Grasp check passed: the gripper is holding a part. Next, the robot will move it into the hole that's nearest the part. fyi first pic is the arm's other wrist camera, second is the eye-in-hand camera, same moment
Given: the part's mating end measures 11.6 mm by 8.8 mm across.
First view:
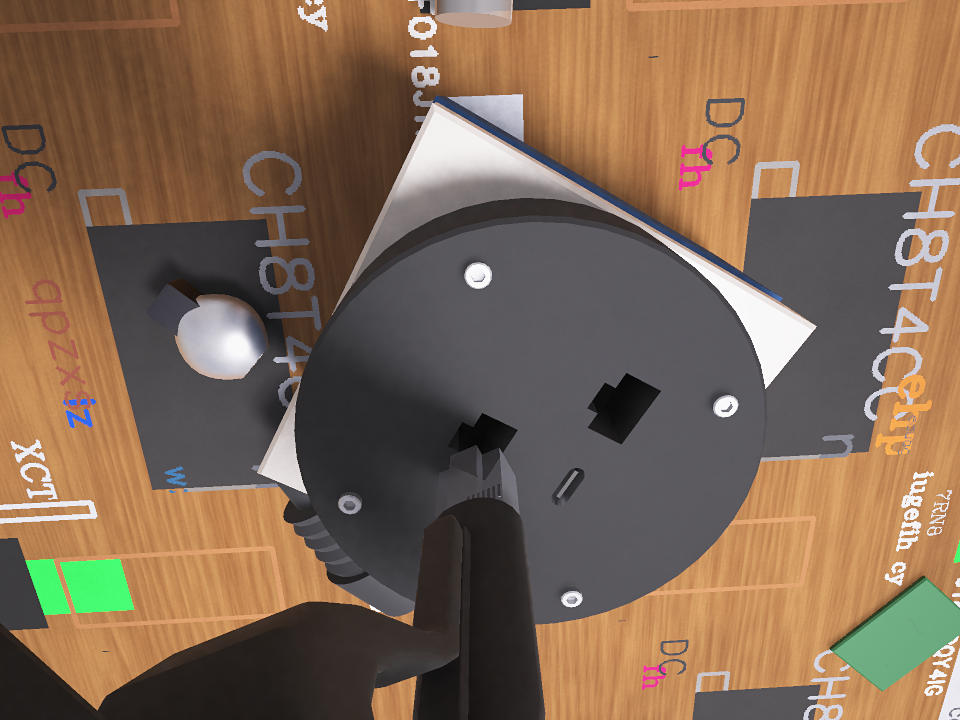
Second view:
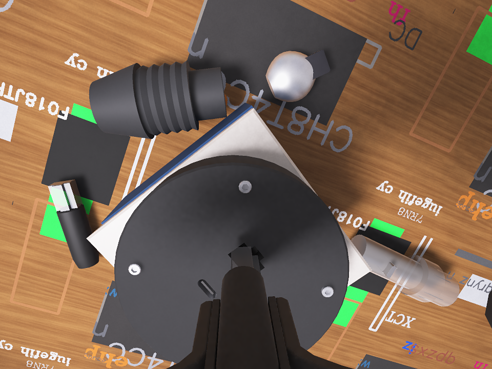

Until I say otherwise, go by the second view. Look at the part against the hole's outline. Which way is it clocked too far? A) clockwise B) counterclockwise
A
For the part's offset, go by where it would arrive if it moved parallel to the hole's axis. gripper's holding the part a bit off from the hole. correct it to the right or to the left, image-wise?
to the right
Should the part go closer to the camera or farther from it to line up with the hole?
Farther
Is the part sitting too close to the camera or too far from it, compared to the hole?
Too close
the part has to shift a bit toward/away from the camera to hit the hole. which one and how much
away, 2.1 mm
